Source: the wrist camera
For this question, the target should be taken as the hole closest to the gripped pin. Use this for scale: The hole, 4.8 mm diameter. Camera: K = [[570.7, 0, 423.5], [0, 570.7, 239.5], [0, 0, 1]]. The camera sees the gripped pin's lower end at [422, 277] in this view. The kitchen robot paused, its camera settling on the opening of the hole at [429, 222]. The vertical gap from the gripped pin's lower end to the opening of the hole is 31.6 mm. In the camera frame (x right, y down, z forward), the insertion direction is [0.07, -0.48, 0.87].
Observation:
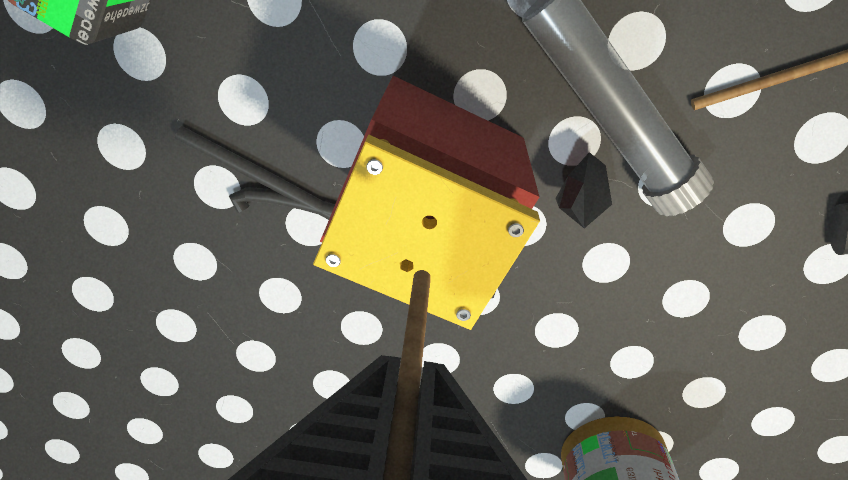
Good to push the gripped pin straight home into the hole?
Yes. It's lined up and straight, so guide it straight in.
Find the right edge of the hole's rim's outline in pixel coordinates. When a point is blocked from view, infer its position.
[437, 223]
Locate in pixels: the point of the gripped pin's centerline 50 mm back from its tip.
[403, 424]
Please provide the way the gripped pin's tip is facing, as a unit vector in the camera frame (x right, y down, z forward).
[0.07, -0.48, 0.87]
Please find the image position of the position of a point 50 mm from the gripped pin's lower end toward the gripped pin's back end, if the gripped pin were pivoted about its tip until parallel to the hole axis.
[403, 424]
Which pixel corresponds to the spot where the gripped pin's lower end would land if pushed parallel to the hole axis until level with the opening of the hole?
[429, 222]
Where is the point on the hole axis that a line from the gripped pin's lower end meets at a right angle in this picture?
[422, 277]
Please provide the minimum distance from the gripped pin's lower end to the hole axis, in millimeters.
0.1 mm
